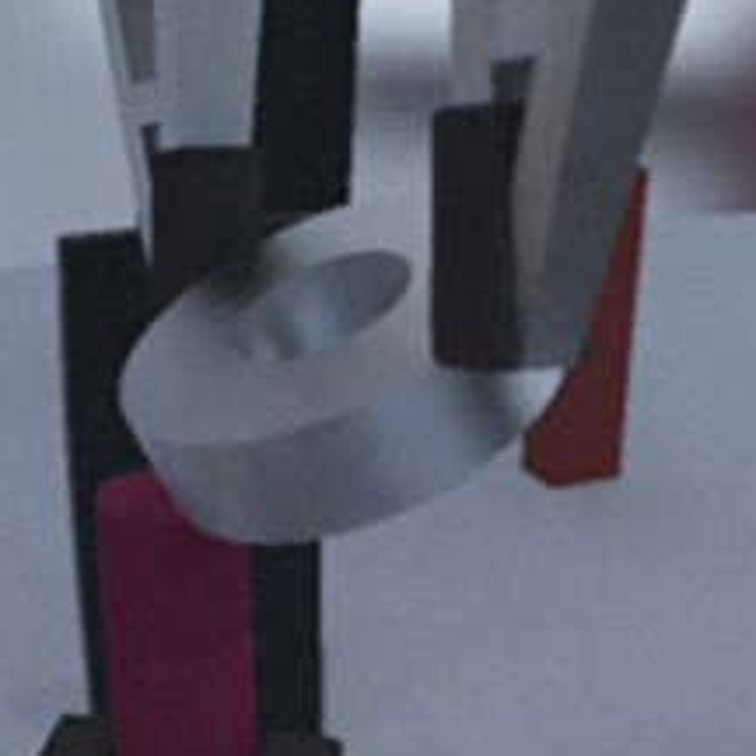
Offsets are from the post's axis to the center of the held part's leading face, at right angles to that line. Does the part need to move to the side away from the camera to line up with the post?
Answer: Yes

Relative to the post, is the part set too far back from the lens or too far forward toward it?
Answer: Too far forward toward the lens, 5 mm.

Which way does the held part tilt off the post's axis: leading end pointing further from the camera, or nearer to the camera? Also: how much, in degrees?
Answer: Further, 13°

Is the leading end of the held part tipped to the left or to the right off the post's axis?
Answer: Right

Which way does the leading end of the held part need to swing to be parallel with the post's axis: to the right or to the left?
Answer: Left

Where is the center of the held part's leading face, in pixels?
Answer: [364, 401]

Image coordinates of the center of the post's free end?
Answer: [171, 492]

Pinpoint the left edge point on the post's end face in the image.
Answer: [96, 493]

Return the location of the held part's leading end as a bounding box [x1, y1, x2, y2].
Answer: [172, 283, 568, 546]

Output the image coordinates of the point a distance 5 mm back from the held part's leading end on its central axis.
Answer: [337, 341]

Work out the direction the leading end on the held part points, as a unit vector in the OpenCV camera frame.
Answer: [0.24, 0.74, 0.63]

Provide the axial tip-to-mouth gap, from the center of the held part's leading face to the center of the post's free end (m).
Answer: 0.008 m

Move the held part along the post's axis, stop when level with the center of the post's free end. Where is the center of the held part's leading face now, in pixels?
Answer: [361, 516]

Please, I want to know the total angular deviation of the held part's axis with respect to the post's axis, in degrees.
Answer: 27°
